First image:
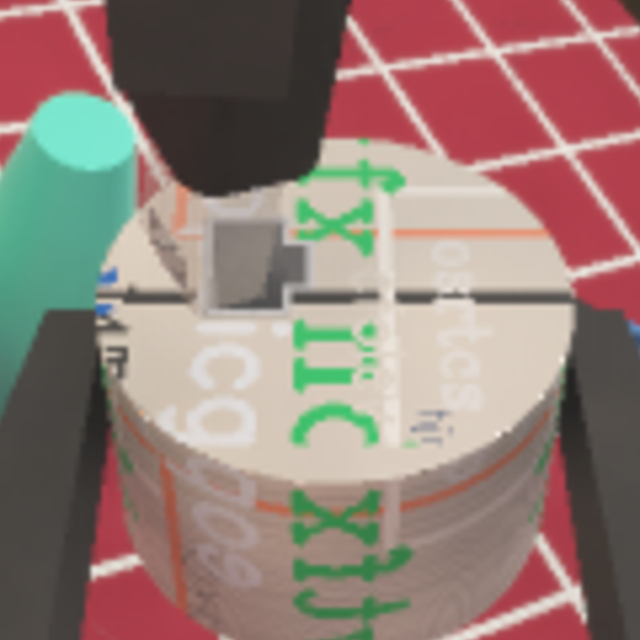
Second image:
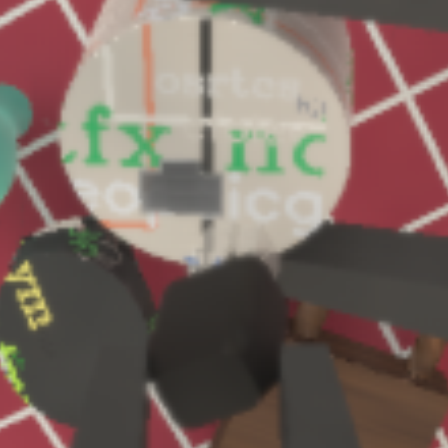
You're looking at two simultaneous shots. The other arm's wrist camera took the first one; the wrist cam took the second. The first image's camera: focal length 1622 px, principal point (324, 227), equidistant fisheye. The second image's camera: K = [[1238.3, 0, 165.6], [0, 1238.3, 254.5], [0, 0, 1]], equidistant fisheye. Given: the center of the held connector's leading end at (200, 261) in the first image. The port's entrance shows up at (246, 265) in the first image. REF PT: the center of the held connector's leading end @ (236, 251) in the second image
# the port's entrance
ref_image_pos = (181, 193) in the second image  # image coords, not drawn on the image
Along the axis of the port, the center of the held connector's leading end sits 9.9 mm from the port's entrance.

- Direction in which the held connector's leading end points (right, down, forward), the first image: [-0.15, 0.73, 0.67]
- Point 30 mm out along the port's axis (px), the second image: (154, 315)
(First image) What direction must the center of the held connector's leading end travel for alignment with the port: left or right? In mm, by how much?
Right, 4.2 mm
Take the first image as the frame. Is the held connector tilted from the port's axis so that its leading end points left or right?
Left
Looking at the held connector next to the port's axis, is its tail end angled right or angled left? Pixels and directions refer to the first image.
Right
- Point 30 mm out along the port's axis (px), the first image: (235, 7)
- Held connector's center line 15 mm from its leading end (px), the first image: (219, 128)
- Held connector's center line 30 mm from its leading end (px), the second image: (213, 359)
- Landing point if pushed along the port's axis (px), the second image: (241, 214)
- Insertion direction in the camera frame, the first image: [0.00, 0.73, 0.69]
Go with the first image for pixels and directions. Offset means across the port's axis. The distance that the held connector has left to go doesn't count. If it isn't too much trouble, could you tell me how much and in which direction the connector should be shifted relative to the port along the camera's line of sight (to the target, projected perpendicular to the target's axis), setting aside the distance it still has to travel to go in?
9.2 mm away from the camera
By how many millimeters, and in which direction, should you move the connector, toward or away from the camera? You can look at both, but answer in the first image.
9.2 mm away from the camera
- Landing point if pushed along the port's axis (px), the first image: (206, 339)
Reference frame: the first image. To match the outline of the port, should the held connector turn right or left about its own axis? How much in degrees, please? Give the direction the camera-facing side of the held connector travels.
Left, 27 degrees
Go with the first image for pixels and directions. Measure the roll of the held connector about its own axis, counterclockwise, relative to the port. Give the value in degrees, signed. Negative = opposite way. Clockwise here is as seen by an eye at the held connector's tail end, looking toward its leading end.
27
